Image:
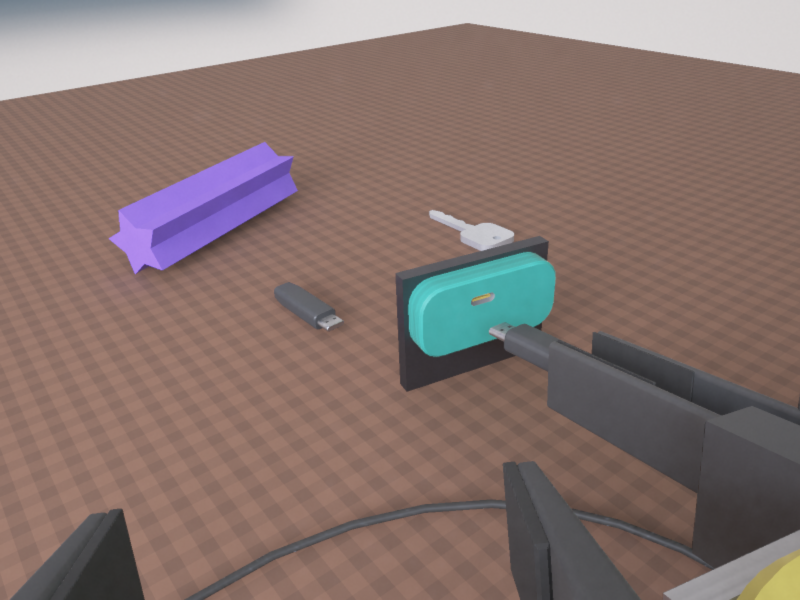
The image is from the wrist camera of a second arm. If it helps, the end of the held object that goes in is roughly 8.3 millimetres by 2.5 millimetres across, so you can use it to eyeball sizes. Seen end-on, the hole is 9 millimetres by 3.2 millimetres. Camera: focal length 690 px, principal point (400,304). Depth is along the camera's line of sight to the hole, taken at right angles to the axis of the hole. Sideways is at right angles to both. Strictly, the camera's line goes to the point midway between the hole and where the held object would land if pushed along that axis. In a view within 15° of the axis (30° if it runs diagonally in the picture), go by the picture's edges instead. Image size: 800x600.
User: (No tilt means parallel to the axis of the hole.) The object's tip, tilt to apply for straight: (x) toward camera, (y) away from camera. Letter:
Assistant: y

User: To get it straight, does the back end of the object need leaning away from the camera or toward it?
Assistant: Toward the camera

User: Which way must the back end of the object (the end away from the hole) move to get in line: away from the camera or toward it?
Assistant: Toward it

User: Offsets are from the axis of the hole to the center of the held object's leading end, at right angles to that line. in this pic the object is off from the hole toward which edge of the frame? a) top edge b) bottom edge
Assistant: b

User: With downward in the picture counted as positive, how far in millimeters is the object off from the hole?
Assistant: +4.1 mm

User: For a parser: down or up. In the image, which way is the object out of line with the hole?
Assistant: down

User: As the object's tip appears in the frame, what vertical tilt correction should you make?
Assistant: Tip tilted up

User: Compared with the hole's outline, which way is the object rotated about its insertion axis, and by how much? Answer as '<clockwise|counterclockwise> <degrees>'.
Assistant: clockwise 7

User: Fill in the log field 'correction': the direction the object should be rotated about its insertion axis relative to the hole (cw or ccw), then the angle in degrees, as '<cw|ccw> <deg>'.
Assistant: ccw 7
